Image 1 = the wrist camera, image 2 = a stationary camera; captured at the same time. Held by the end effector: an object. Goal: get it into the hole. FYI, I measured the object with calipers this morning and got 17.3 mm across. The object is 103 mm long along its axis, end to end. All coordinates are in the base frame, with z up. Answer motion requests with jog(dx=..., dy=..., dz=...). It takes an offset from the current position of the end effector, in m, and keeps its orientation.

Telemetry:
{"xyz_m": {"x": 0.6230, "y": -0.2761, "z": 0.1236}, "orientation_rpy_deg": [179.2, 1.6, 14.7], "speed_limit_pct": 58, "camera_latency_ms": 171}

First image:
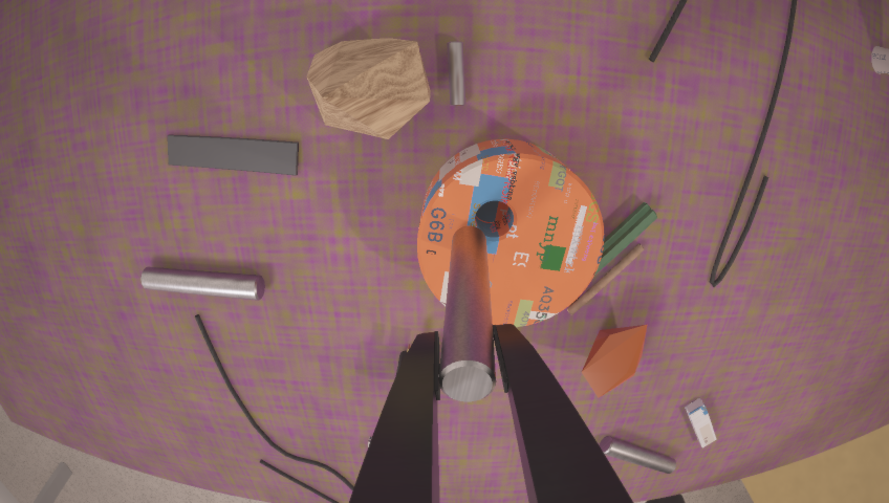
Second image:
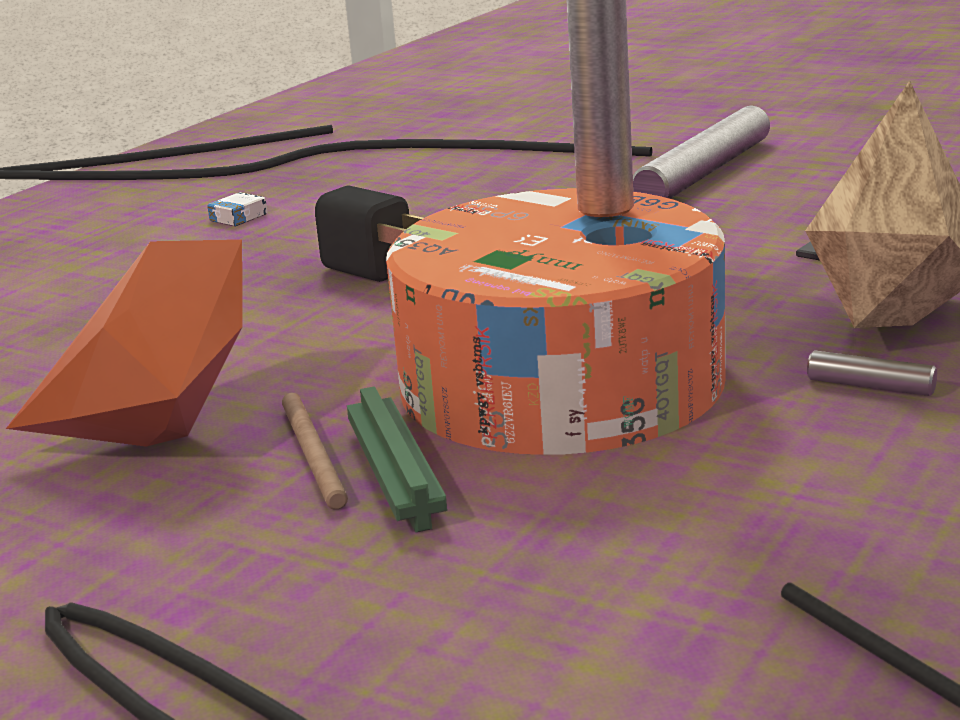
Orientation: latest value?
[179.2, 1.6, 14.7]

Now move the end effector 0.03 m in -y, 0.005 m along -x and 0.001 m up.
jog(dx=-0.0050, dy=-0.0300, dz=0.0010)
